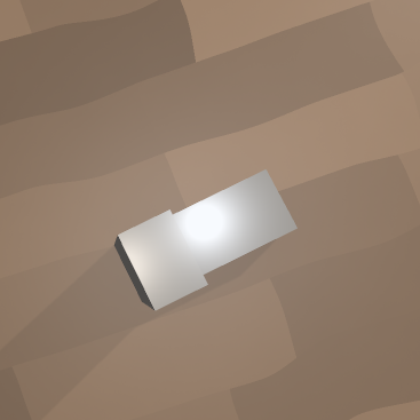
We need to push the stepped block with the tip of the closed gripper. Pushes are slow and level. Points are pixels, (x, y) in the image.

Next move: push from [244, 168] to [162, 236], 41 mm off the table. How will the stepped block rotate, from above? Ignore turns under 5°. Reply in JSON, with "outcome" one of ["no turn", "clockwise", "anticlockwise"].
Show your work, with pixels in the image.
In the image, it goes mostly left.
The center of mass is at [184, 246]. Projected to the push's height, it's at [194, 242].
The push's line passes above the center of mass.
Pushing left, above the center of mass, turns it counterclockwise.
Answer: {"outcome": "anticlockwise"}
